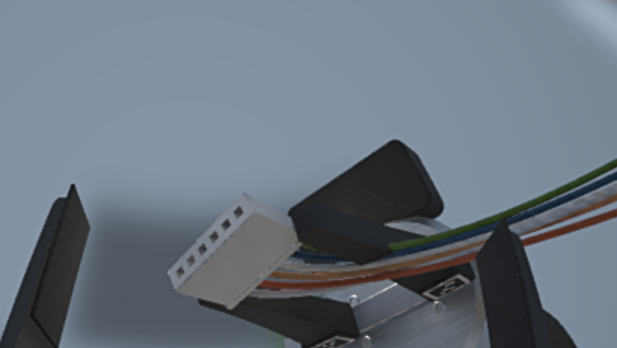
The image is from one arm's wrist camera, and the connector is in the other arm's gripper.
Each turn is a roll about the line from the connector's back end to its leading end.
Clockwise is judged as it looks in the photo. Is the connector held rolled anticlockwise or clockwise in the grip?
anticlockwise
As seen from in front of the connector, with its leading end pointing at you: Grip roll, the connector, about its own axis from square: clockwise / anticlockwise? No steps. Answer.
anticlockwise
